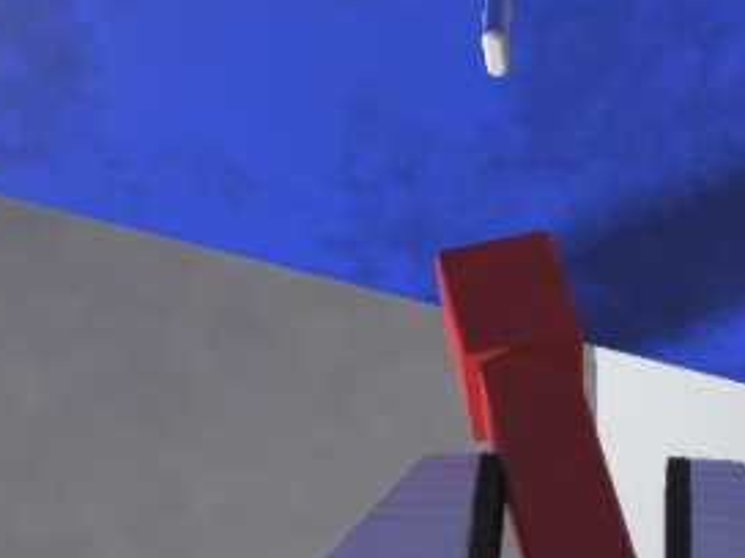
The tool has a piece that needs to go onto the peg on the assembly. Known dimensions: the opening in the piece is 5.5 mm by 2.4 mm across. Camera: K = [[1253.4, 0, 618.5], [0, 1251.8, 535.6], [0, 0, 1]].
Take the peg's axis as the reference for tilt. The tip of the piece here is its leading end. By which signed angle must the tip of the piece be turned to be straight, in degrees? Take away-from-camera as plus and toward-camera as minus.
+2°
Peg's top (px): [495, 57]
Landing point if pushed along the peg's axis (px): [504, 89]
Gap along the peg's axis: 0.026 m

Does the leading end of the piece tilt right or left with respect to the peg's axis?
Left

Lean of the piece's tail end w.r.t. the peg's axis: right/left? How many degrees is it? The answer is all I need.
Right, 15°
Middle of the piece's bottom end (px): [496, 287]

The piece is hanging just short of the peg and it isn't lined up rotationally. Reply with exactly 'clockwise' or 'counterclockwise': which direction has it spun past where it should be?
clockwise

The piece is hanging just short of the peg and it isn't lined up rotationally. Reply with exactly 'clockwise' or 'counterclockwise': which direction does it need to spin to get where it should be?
counterclockwise
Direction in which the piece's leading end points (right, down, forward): [-0.27, -0.86, 0.44]
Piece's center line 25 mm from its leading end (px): [567, 533]

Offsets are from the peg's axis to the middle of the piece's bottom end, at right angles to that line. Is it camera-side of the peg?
No.

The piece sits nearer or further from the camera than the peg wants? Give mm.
Further, 4 mm.

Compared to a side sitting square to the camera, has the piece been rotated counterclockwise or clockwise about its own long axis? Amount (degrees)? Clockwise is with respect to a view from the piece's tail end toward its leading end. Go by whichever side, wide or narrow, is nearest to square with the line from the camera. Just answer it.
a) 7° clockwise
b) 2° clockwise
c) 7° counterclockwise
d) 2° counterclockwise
a
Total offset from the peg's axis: 0.004 m
